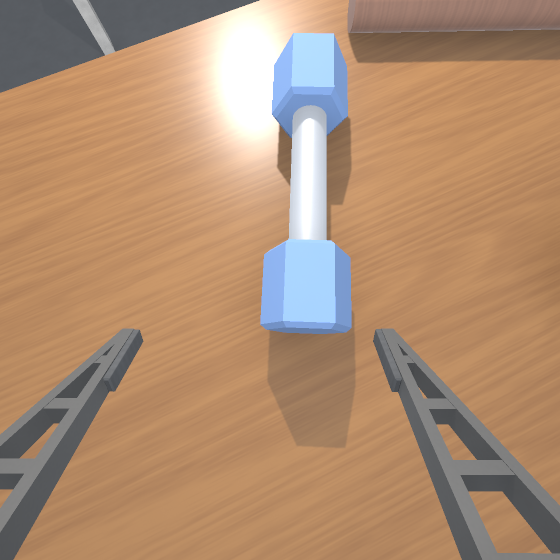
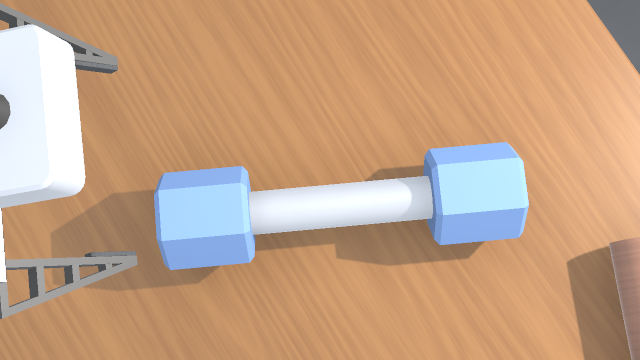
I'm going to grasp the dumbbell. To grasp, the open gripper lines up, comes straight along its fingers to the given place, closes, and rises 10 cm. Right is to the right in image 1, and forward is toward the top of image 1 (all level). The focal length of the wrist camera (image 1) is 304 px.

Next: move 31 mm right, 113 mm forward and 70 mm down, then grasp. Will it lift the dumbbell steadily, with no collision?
Yes.

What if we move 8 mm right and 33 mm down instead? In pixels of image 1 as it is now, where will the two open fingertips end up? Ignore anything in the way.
[187, 338] and [369, 338]

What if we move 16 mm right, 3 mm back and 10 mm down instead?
[190, 342] and [406, 342]

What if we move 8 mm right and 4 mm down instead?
[165, 335] and [390, 335]

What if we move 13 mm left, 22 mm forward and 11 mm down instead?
[130, 286] and [333, 286]
